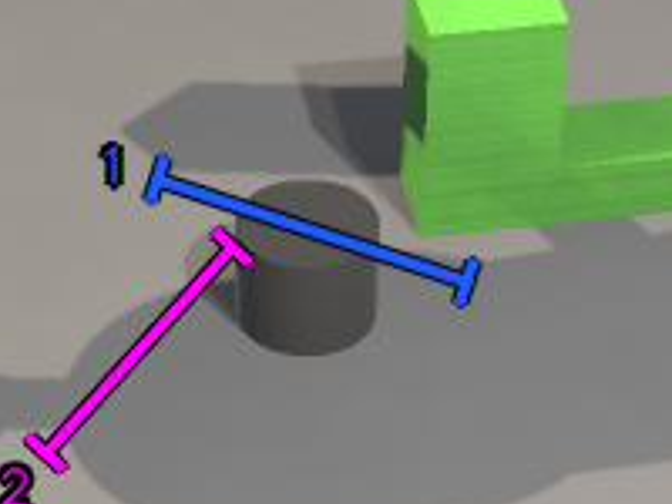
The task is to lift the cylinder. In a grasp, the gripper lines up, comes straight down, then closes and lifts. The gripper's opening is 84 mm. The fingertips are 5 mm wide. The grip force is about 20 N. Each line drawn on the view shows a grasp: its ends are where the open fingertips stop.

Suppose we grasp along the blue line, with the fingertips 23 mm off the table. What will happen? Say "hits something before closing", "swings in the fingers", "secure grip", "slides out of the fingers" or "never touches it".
secure grip
